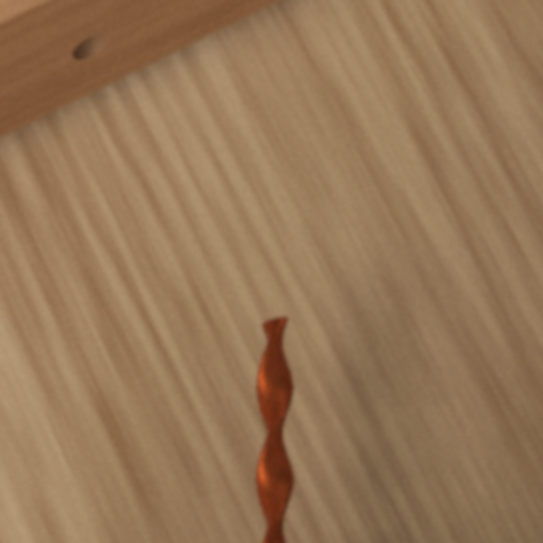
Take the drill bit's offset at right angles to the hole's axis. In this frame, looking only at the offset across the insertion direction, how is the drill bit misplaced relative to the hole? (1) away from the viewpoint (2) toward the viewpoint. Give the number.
1
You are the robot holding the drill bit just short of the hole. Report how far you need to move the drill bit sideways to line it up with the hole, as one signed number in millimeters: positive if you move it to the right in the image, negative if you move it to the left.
-2.7 mm
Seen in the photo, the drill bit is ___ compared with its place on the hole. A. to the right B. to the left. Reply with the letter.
A
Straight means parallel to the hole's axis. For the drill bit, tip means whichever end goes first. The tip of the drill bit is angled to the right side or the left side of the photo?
It is angled to the right side.
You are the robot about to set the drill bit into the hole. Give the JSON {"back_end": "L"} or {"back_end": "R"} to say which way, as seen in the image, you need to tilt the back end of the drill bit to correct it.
{"back_end": "R"}
